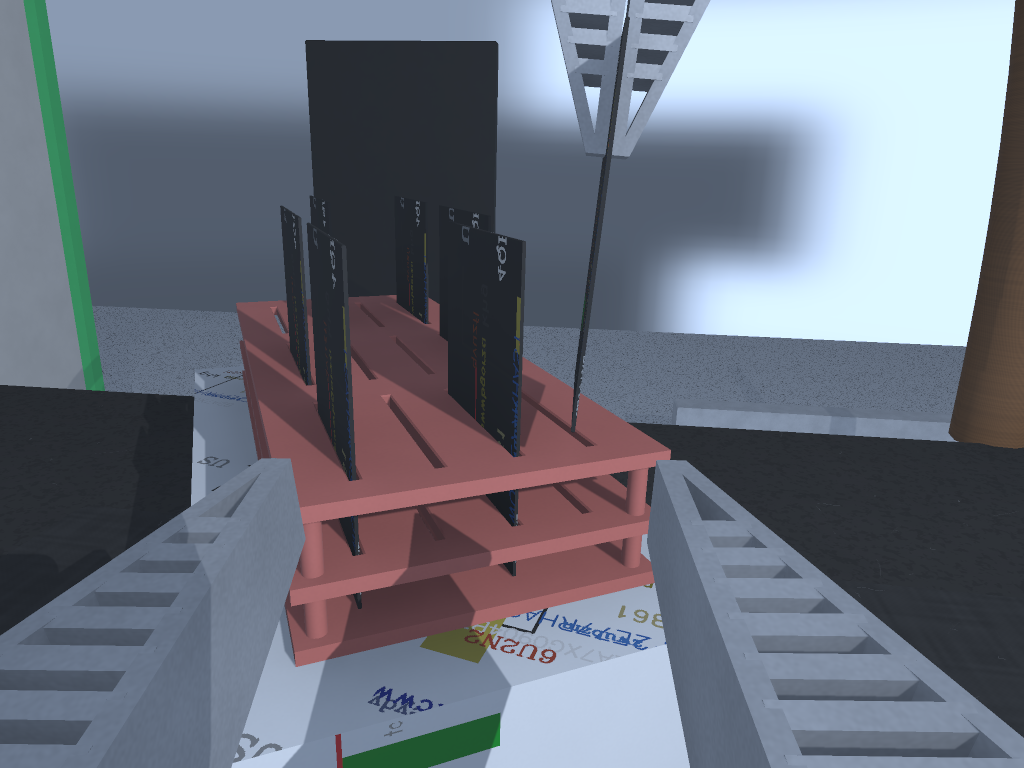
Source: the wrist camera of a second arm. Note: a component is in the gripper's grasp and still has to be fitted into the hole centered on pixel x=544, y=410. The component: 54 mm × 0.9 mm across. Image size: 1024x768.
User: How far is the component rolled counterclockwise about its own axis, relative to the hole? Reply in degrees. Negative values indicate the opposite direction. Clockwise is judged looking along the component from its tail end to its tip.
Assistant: -29
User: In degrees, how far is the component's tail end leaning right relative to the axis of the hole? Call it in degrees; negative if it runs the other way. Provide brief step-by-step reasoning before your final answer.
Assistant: Tip at x=574, y=398
50 mm back along its center line: x=600, y=204
If it were straight, that would be at x=585, y=203
The difference has a component of 15.0 px right
At about 4.13 px/mm, that's 15.0 / 4.13 = 3.6 mm
Its tail end leans asin(3.6 / 50) = 4° that way, so its tip points left
Answer: 4
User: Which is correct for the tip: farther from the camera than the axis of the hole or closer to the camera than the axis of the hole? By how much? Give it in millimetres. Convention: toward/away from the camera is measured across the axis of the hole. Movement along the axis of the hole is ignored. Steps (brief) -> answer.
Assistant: Tip at x=574, y=398, hole at x=544, y=410
Gap along the axis ≈ 9.3 mm
Pushed straight in, it lands at x=573, y=431
Its miss has a component of 19.6 px closer to the camera
Scale that way ≈ 1.25 px/mm
Offset = 19.6 / 1.25 = 15.7 mm
Answer: Closer, 15.7 mm
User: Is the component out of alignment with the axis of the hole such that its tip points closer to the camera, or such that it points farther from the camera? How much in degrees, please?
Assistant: Closer, 2 degrees
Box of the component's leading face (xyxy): [570, 374, 577, 430]
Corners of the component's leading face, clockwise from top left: x=574, y=374, x=577, y=374, x=574, y=430, x=570, y=430
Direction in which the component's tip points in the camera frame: [-0.10, 0.96, 0.27]
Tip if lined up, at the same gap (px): x=545, y=379
